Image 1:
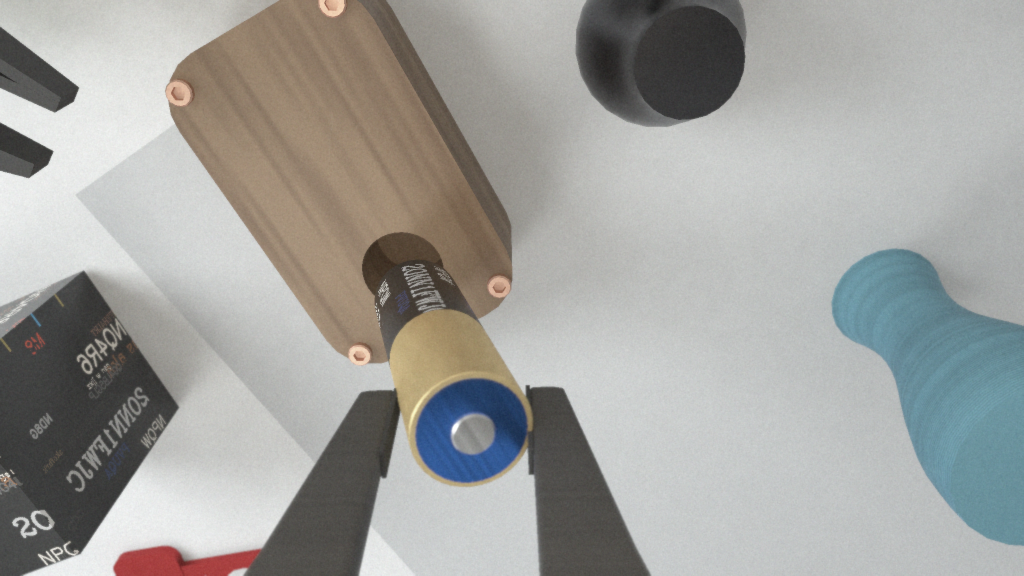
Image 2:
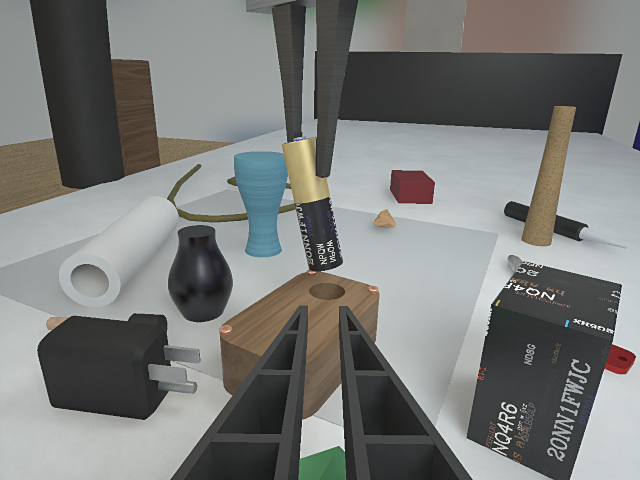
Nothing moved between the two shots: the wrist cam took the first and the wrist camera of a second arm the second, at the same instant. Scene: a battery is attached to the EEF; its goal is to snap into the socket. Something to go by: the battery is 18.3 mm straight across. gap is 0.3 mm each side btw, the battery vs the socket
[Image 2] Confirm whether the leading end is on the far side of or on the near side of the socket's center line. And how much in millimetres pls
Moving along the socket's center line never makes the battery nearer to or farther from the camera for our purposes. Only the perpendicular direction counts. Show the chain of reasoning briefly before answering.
Image 2: leading end at (326, 265), socket at (327, 291)
Image 1: leading end at (416, 299), socket at (403, 270)
Let g be the gap along the axis, d the offset away from image 2's camera, and s the offset to the right in image 2
s ≈ -0.8 mm
In image 2 it looks 13.1 mm out along the axis: 0.88 g + 0.47 d = 13.1
In image 1 it looks 4.6 mm across the axis (right is positive): 0.97 d - 0.25 s = 4.6
Solving: g = 12.5 mm, d = 4.5 mm
=> 4.5 mm to the far side

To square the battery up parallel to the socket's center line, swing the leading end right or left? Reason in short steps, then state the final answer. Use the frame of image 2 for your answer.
Leading end at (326, 265)
50 mm back along its center line: (306, 170)
If it were straight, that would be at (328, 170)
The difference has a component of 23.0 px left
At about 2.06 px/mm, that's 23.0 / 2.06 = 11.2 mm
Its tail end leans asin(11.2 / 50) = 13° that way, so its leading end points right
=> left

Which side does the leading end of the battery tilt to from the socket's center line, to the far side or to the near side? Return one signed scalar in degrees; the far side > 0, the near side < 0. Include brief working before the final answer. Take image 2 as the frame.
If it were straight, the battery would be seen about 66° from end-on
It's seen about 73° from end-on
Its tail end leans 73 - 66 = 7° to the far side, so its leading end points to the near side
=> -7

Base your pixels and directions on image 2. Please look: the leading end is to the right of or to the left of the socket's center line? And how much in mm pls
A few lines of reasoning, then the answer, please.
Leading end at (326, 265), socket at (327, 291)
Gap along the axis ≈ 12.4 mm
Pushed straight in, it lands at (325, 286)
Its miss has a component of 1.6 px left
Scale that way ≈ 1.9 px/mm
Offset = 1.6 / 1.9 = 0.8 mm
=> 0.8 mm left

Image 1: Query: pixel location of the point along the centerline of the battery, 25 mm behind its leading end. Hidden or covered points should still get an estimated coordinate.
(433, 338)

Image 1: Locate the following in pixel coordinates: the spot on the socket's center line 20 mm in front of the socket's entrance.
(392, 307)

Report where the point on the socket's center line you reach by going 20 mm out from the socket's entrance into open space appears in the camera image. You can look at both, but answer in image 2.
(328, 255)

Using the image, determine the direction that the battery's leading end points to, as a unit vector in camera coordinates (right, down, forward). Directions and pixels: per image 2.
[0.20, 0.95, 0.23]

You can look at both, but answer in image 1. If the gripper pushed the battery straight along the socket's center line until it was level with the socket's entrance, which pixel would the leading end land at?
(422, 277)
